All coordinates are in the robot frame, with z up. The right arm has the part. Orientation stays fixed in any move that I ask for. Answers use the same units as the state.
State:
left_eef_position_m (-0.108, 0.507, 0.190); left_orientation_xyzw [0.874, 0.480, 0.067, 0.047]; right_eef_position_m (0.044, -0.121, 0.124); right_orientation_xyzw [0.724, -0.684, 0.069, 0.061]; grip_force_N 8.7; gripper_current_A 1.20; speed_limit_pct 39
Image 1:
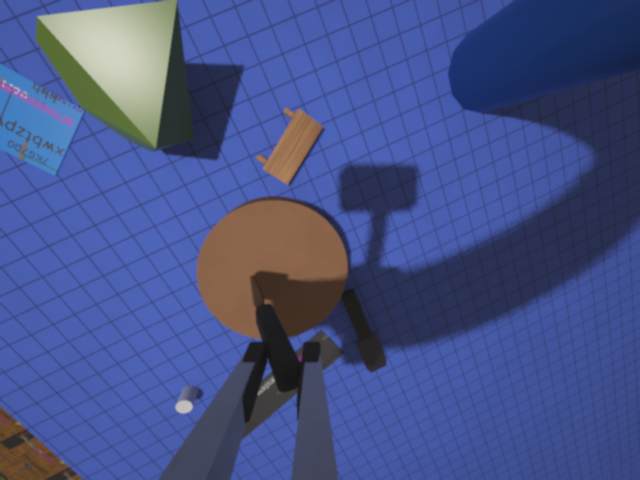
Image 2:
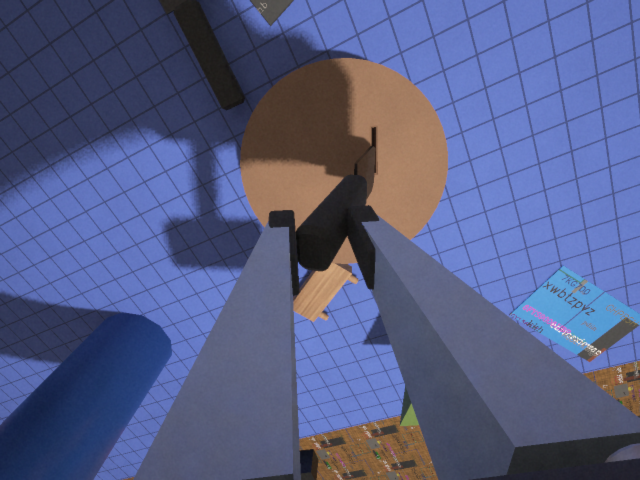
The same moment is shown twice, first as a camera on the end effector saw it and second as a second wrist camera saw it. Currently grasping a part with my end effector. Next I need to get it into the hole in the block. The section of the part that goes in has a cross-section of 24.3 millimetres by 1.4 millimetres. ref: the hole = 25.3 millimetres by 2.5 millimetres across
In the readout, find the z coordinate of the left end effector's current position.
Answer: 0.190

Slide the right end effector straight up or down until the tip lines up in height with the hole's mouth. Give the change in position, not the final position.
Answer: (0.000, 0.000, -0.005)

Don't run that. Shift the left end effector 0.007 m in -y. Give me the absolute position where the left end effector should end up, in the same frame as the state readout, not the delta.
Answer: (-0.108, 0.500, 0.190)
